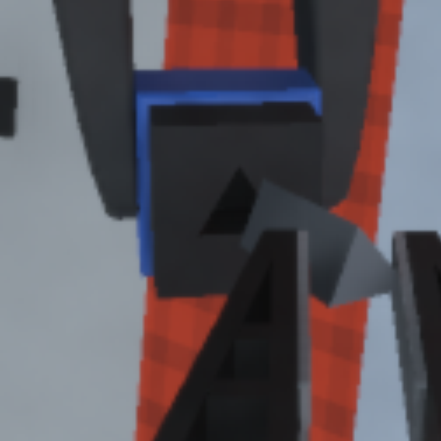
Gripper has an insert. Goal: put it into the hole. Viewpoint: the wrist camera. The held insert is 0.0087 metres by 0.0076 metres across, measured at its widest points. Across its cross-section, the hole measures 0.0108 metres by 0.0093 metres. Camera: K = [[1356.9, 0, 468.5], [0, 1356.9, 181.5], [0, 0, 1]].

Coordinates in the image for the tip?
(270, 218)

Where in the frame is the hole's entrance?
(239, 211)

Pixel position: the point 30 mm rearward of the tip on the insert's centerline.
(347, 263)

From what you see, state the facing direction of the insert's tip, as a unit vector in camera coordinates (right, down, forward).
[-0.40, -0.13, 0.91]

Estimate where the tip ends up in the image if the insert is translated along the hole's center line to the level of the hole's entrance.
(261, 196)

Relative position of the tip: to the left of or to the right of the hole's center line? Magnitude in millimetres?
right, 3 mm

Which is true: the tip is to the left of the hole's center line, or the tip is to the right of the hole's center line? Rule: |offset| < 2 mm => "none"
right

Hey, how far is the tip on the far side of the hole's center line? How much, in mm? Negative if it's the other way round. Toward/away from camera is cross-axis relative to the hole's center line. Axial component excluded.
-1

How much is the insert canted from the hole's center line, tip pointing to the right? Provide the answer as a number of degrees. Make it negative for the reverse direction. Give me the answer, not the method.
-10.8

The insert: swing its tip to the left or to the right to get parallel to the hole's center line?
right

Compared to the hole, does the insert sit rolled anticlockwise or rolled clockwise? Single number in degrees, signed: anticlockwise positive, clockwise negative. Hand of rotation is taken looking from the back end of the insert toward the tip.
8.2

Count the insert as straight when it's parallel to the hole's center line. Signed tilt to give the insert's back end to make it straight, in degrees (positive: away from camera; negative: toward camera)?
+6.0°
